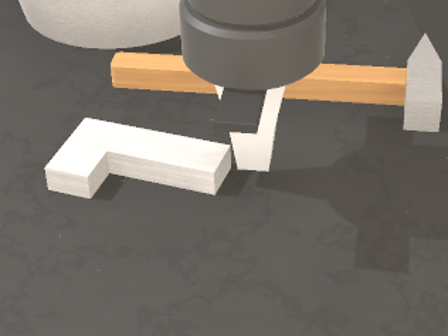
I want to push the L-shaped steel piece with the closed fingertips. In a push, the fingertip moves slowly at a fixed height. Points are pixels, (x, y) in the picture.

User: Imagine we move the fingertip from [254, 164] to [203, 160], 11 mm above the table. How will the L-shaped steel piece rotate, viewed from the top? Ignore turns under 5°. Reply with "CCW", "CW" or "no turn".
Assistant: no turn
